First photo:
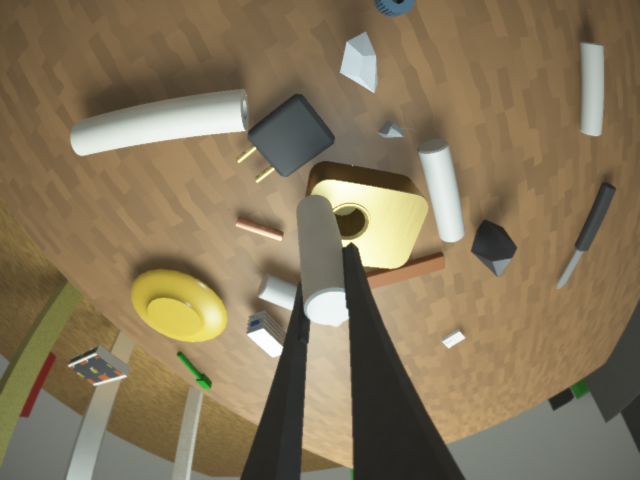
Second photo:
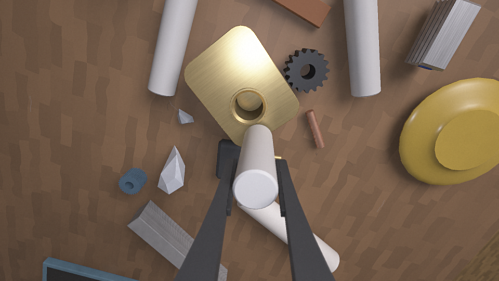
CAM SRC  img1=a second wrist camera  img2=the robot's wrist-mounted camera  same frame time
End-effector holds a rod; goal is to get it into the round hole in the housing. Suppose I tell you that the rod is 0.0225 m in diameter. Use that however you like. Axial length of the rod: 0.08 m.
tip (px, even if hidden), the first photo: (314, 210)
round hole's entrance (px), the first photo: (348, 223)
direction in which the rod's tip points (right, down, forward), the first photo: [-0.10, -0.57, 0.81]
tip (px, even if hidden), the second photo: (258, 137)
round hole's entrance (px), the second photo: (248, 107)
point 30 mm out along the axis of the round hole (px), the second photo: (247, 118)
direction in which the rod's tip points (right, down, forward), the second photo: [0.05, -0.34, 0.94]
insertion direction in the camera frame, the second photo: [0.03, -0.38, 0.92]
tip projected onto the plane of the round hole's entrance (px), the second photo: (258, 136)
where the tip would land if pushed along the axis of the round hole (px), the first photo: (314, 208)
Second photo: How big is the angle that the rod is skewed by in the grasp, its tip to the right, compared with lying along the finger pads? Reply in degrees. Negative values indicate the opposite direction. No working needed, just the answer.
+1
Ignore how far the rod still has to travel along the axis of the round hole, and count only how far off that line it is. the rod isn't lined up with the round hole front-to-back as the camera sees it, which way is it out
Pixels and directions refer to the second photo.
back, away from the camera
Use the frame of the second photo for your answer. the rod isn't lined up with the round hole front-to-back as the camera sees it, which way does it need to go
forward, toward the camera
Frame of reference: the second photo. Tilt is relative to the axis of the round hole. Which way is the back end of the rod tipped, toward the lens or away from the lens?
Toward the lens
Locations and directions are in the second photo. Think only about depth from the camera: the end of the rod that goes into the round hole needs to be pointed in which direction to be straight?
Toward the camera
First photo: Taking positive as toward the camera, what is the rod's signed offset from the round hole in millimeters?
+15.7 mm
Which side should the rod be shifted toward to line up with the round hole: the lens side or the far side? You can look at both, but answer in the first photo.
the far side
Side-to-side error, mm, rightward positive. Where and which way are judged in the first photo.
-19.8 mm
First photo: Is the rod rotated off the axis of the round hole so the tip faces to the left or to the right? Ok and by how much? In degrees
2° left
